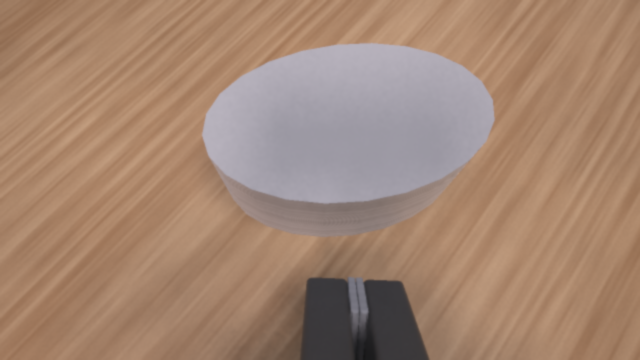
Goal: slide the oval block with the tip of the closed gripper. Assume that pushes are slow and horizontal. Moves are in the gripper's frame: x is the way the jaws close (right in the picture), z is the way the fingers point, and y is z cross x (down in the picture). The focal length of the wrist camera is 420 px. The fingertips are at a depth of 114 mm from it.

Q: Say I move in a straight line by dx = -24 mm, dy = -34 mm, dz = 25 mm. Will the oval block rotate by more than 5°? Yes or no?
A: Yes

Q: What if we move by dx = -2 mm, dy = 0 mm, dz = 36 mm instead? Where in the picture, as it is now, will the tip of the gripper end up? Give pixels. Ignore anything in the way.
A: (340, 256)

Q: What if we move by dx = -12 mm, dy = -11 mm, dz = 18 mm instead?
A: (312, 247)

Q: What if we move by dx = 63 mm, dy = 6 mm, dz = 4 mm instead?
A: (570, 334)

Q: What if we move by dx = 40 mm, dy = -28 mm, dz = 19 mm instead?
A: (489, 200)

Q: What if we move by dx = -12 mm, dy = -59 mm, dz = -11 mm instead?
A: (315, 94)
